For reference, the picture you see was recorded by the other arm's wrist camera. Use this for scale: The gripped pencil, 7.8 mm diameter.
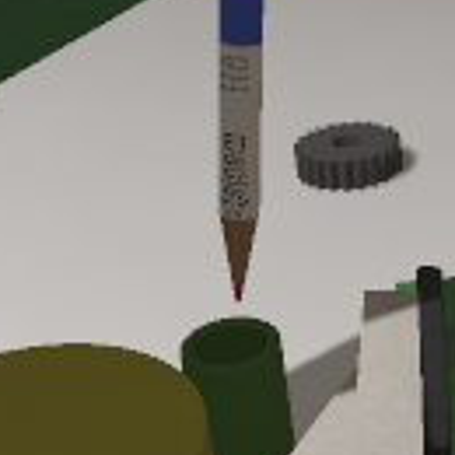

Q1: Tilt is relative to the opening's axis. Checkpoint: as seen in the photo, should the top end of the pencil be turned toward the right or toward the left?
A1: left

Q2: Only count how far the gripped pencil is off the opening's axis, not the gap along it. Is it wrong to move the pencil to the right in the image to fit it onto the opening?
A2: Yes

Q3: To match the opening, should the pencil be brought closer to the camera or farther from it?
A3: Closer
